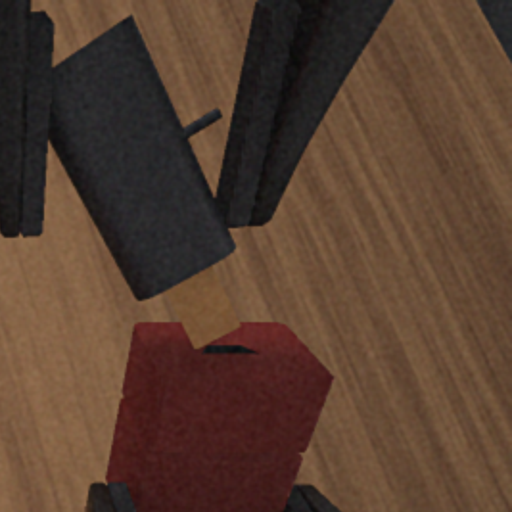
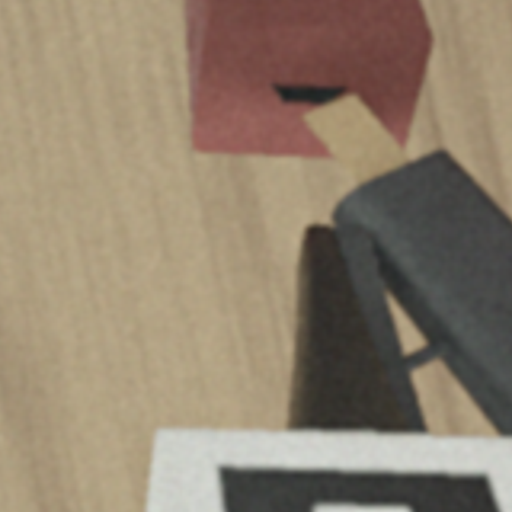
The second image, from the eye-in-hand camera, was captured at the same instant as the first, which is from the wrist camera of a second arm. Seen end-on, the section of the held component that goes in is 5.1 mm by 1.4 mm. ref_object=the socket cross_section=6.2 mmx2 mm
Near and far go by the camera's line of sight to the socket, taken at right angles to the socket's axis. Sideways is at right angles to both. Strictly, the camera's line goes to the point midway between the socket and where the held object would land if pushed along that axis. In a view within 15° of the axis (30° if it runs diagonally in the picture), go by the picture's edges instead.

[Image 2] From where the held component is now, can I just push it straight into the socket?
No. Swing the held component's back end 26° left and 24° toward the camera, pivoting on its leading end. Shift the held component 1.2 mm left and 0.8 mm toward the camera. Then slide it straight in.
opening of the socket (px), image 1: (227, 349)
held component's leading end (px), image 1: (216, 336)
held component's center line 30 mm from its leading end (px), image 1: (87, 77)
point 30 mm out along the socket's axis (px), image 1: (313, 35)
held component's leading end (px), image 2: (325, 110)
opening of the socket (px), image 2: (307, 95)
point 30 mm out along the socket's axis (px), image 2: (361, 400)
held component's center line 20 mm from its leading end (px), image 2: (496, 310)
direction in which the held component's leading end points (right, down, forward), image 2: [-0.46, -0.72, 0.52]
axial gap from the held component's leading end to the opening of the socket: 1.3 mm
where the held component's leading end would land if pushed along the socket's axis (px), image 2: (323, 100)
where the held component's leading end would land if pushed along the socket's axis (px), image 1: (213, 347)
